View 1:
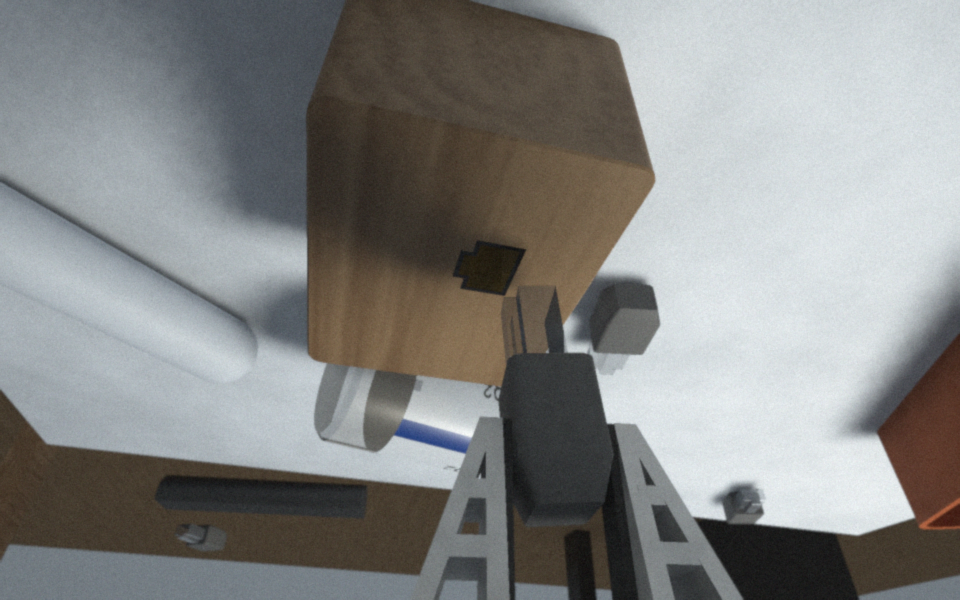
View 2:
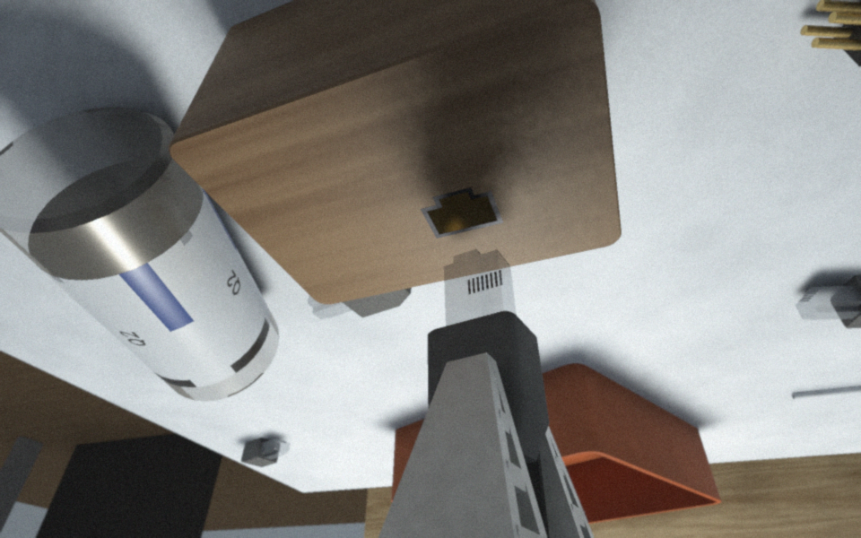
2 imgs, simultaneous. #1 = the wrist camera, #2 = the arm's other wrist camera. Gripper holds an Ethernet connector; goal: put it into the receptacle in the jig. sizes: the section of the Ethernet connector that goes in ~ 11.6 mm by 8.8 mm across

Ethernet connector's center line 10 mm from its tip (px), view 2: (480, 309)
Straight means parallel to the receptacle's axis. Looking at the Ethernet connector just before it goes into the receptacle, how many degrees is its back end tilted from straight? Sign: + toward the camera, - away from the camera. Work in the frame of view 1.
-1.6°
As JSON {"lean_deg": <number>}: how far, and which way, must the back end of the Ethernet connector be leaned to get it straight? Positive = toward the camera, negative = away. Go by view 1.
{"lean_deg": 1.6}
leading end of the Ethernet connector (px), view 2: (477, 265)
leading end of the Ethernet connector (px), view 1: (531, 304)
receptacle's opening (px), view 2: (462, 215)
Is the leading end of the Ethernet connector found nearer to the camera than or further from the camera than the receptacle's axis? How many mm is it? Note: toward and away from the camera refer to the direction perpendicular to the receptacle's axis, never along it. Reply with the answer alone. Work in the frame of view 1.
1.8 mm further
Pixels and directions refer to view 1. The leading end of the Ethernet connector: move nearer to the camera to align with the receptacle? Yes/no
yes
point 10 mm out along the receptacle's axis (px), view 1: (491, 312)
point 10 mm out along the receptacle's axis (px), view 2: (463, 255)
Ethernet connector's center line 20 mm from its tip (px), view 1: (546, 404)
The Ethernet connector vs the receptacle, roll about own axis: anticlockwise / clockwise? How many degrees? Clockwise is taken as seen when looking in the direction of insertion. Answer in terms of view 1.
9.5° anticlockwise
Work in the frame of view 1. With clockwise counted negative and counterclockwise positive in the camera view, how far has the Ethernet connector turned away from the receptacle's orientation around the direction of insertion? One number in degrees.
+9.5°
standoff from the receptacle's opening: 7.1 mm
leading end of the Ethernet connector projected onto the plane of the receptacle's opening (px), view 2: (475, 238)
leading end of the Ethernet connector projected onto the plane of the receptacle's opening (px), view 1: (530, 274)
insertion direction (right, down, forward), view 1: [0.01, -0.79, 0.61]
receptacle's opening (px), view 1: (491, 269)
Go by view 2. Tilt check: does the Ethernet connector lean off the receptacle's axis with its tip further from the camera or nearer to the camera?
nearer
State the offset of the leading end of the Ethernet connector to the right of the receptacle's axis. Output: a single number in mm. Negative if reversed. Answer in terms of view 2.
2.4
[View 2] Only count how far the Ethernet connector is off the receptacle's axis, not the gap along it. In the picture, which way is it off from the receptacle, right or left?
right
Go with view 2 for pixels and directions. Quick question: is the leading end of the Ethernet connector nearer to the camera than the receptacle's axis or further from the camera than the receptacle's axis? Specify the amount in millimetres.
7.1 mm further
